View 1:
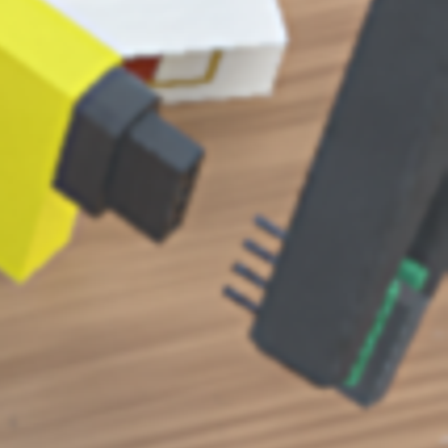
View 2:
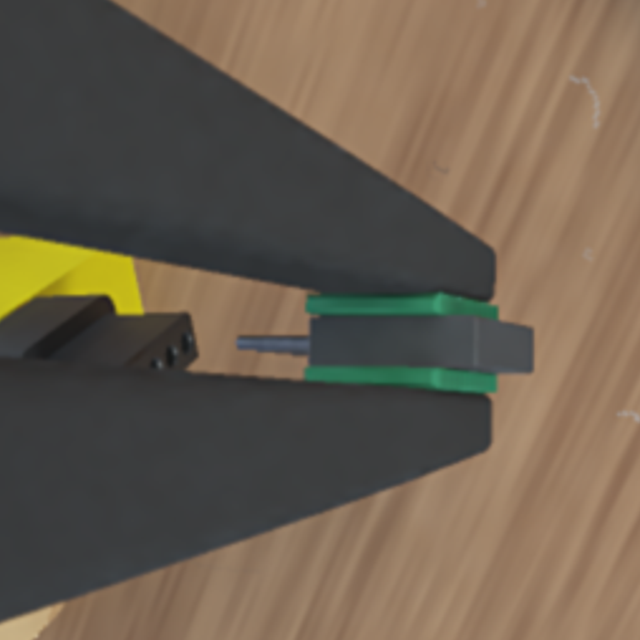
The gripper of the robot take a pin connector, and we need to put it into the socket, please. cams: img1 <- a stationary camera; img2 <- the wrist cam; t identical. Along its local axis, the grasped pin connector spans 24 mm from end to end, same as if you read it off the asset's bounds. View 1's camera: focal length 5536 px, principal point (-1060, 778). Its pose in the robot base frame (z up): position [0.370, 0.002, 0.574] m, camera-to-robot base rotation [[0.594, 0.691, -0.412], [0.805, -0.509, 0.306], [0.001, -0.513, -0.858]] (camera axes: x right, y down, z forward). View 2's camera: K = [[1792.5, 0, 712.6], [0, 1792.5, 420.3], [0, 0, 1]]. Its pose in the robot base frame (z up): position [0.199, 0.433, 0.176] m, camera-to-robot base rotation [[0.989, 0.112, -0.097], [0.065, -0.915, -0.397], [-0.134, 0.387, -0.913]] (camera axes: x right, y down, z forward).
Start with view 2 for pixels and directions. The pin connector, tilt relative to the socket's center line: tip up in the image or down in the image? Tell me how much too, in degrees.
up, 2°

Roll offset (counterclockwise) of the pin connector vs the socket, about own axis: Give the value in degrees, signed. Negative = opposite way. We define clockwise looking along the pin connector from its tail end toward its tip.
-24

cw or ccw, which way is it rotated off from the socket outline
cw

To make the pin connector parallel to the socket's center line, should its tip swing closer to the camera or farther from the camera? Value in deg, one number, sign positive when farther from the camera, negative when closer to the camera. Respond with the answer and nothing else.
-5

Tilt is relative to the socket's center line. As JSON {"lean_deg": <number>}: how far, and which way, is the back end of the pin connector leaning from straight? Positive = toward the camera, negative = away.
{"lean_deg": 5}

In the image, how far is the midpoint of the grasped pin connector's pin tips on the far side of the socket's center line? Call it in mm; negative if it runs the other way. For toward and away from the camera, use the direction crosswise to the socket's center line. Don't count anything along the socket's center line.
2.5

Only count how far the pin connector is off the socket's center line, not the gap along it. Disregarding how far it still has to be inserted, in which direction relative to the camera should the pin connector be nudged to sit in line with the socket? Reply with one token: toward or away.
toward
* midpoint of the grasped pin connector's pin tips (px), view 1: (239, 254)
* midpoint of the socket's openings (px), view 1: (183, 199)
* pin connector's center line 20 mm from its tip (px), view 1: (373, 339)
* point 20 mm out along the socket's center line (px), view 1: (313, 293)
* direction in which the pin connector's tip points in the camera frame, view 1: [-0.70, -0.56, 0.44]
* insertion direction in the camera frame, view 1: [-0.71, -0.61, 0.36]
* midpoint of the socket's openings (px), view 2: (164, 363)
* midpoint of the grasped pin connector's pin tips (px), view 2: (267, 346)
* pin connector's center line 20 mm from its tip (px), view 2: (467, 346)
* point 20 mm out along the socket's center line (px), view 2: (369, 356)
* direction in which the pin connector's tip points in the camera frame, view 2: [-0.97, -0.01, 0.24]
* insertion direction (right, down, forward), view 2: [-0.99, 0.02, 0.15]
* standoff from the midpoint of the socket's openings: 9.2 mm
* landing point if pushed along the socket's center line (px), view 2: (175, 349)
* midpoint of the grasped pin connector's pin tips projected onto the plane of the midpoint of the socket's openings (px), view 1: (181, 211)

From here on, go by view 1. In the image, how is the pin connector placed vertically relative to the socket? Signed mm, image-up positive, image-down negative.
-1.3 mm

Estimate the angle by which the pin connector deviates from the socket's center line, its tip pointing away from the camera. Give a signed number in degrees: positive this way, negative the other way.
4

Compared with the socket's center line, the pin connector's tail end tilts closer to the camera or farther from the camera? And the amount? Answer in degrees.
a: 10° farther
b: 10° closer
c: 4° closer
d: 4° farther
c
